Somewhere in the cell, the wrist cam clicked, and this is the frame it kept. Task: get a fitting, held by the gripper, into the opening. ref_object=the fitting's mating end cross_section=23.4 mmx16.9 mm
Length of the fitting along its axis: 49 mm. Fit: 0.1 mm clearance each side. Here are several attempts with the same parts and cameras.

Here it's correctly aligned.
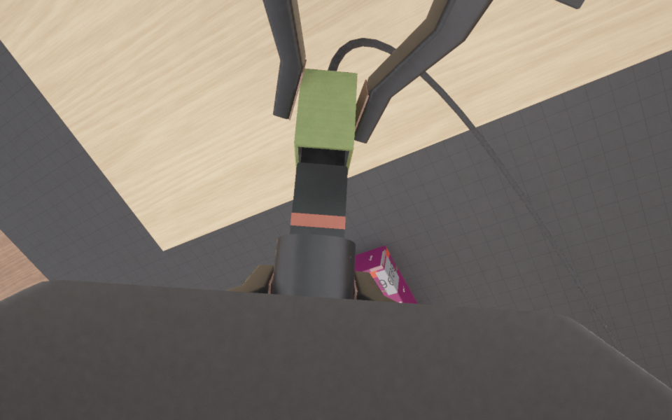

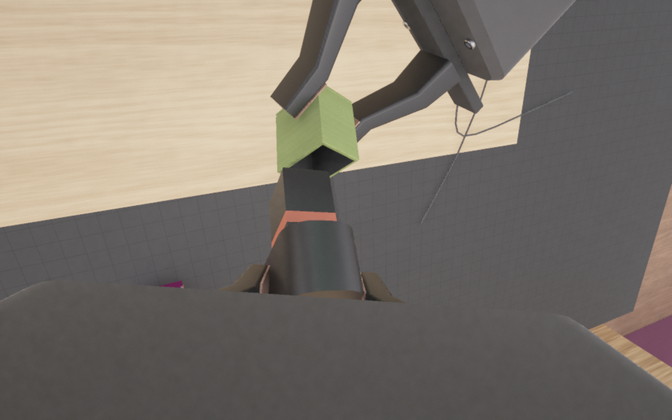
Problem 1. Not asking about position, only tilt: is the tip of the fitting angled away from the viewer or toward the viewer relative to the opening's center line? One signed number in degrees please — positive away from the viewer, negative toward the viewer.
3
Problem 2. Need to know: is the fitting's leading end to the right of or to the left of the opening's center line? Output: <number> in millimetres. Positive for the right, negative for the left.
-8.3
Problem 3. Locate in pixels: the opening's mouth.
(318, 166)
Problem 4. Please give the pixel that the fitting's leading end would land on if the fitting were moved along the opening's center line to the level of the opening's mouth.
(296, 163)

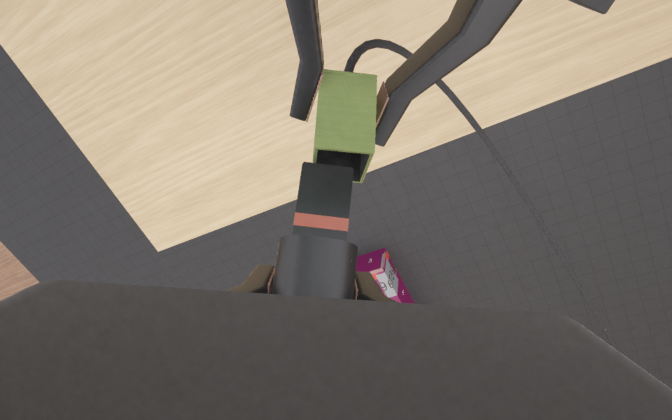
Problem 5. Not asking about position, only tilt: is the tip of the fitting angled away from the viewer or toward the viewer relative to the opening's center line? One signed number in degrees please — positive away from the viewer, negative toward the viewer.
-1
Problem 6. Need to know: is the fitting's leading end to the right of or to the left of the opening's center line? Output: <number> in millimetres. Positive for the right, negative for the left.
-4.5
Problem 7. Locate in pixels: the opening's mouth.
(340, 166)
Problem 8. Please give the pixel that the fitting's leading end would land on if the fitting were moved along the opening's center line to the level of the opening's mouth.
(327, 168)

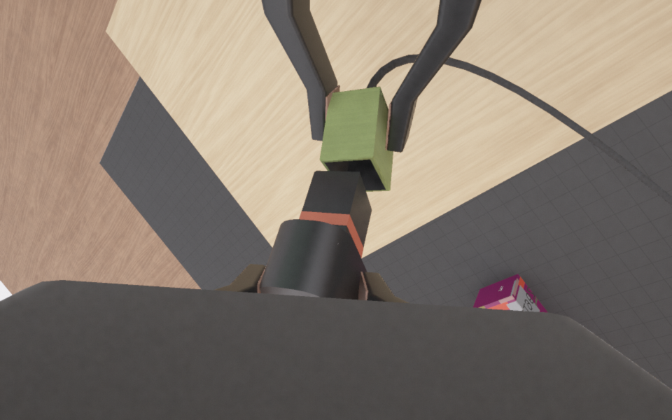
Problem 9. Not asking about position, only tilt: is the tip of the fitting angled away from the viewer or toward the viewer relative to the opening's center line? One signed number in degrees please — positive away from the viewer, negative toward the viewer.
7
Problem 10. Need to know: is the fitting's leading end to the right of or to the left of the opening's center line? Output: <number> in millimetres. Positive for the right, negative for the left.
-3.7
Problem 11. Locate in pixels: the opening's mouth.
(356, 176)
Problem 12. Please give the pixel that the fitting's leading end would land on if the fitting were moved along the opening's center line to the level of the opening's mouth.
(346, 177)

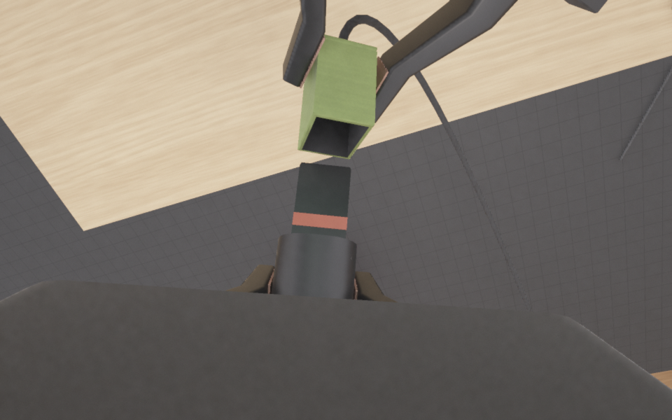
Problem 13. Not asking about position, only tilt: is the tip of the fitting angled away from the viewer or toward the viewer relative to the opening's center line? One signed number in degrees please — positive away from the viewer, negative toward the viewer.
0
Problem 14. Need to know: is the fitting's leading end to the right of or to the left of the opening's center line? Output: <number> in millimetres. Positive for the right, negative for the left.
-2.1
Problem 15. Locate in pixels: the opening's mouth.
(333, 139)
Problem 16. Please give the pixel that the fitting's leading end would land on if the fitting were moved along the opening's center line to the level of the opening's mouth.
(326, 154)

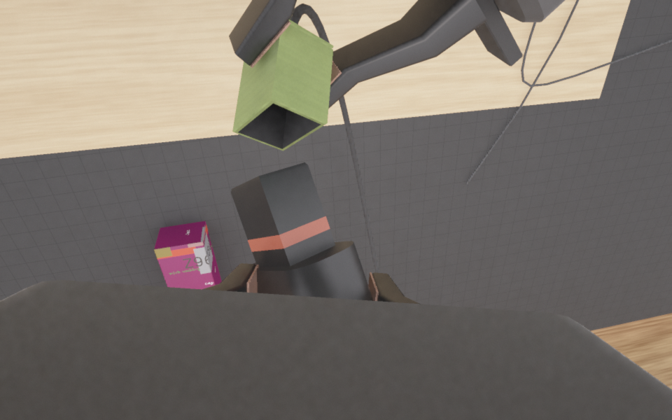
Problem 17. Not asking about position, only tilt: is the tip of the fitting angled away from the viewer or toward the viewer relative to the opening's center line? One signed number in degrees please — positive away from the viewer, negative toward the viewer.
-19
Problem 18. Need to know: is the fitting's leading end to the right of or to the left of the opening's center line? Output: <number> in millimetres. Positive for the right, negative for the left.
-1.7
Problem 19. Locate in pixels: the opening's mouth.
(278, 128)
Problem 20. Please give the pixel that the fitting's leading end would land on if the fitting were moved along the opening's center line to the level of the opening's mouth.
(272, 132)
